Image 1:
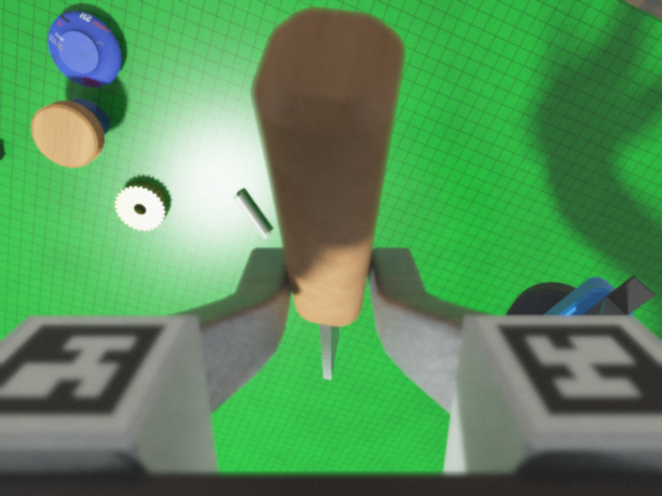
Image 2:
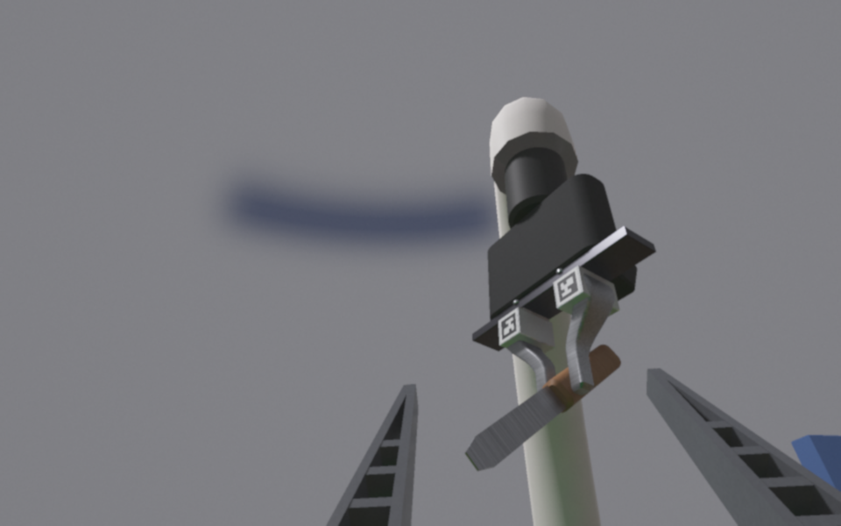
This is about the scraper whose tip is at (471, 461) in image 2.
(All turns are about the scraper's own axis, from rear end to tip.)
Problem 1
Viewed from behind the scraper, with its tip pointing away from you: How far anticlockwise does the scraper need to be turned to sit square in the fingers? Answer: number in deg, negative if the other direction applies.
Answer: 11

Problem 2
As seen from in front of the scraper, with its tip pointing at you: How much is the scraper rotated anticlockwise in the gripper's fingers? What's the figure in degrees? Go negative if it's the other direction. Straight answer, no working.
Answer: 11

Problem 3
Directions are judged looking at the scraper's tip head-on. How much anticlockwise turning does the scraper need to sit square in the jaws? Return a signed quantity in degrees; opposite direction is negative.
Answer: -11
